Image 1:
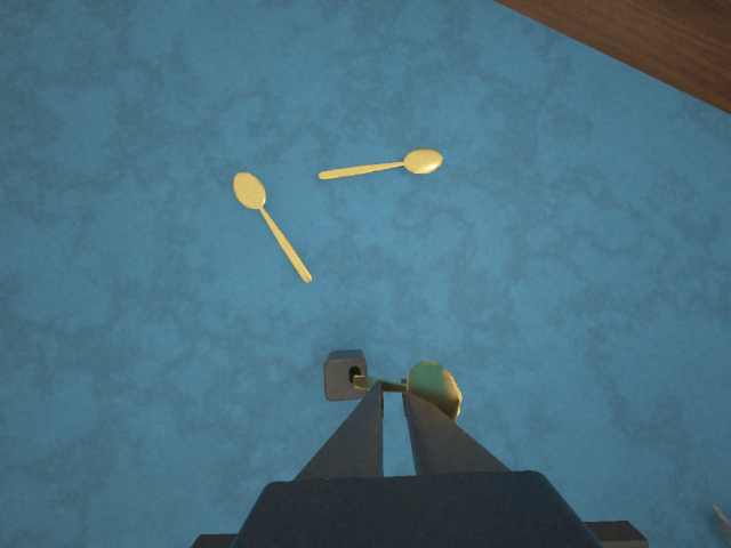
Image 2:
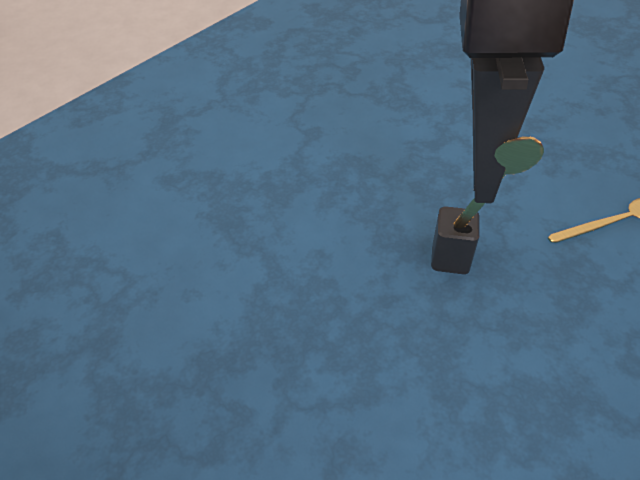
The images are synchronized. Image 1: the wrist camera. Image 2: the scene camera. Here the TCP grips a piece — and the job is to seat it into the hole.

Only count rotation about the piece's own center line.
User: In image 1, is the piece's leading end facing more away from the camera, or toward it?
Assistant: Away
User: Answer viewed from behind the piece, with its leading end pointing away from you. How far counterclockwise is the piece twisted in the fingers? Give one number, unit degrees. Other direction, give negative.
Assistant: 0.9
